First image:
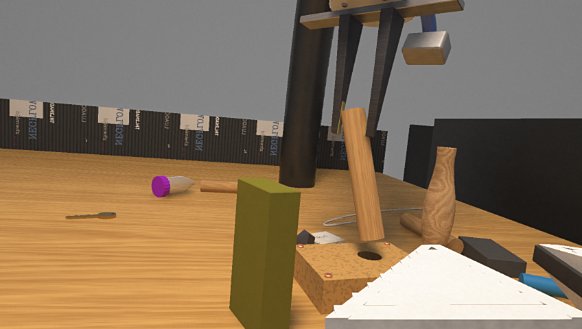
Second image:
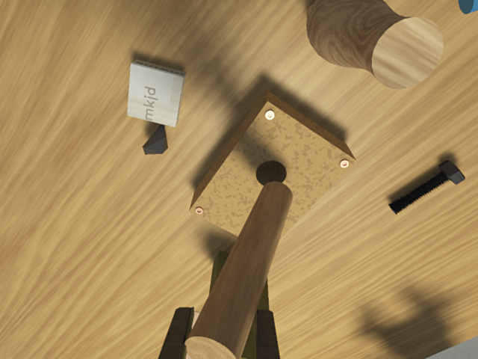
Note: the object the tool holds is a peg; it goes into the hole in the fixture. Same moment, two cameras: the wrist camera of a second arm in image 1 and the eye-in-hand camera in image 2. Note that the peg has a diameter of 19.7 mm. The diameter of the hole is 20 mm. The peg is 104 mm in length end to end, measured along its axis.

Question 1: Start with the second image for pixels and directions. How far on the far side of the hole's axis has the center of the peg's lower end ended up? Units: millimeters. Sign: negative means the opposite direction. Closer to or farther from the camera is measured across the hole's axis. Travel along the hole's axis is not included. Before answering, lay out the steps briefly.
The second image: tip at (276, 195), hole at (271, 174)
The first image: tip at (372, 238), hole at (369, 255)
Let g be the gap along the axis, d the offset away from the second image's camera, and s the offset to the right in the second image
s ≈ 2.0 mm
In the second image it looks 13.3 mm out along the axis: 0.51 g + 0.86 d - 0.01 s = 13.3
In the first image it looks 13.6 mm out along the axis: 0.94 g - 0.32 d - 0.09 s = 13.6
Solving: g = 16.6 mm, d = 5.7 mm
Answer: 5.7
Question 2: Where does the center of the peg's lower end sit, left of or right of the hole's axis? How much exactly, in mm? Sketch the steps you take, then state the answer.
Tip at (276, 195), hole at (271, 174)
Gap along the axis ≈ 16.5 mm
Pushed straight in, it lands at (275, 181)
Its miss has a component of 3.1 px right
Scale that way ≈ 1.55 px/mm
Offset = 3.1 / 1.55 = 2.0 mm
Answer: right, 2.0 mm
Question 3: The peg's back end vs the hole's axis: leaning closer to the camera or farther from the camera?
closer
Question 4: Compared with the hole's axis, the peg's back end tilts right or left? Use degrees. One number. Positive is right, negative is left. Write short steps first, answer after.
Tip at (276, 195)
50 mm back along its center line: (254, 250)
If it were straight, that would be at (284, 255)
The difference has a component of 29.5 px left
At about 2.1 px/mm, that's 29.5 / 2.1 = 14.0 mm
Its back end leans asin(14.0 / 50) = 16° that way, so its tip points right
Answer: -16
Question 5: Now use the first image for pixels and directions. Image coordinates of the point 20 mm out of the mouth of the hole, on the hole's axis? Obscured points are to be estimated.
(372, 231)
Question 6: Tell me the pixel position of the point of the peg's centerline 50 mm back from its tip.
(362, 175)
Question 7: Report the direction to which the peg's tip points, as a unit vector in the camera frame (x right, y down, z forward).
[0.14, 0.99, -0.08]
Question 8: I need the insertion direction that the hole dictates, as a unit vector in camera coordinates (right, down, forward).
[-0.08, 0.99, 0.11]
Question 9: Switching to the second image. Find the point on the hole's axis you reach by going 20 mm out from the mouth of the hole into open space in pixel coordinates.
(272, 191)
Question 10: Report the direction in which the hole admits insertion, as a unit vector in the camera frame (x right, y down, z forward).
[0.03, -0.52, 0.85]
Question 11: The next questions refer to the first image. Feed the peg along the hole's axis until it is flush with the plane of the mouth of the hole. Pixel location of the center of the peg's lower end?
(369, 258)
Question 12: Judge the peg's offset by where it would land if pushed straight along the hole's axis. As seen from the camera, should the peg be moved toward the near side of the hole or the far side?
far
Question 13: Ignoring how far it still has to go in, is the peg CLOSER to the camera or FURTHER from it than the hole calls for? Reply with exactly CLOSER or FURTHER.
CLOSER
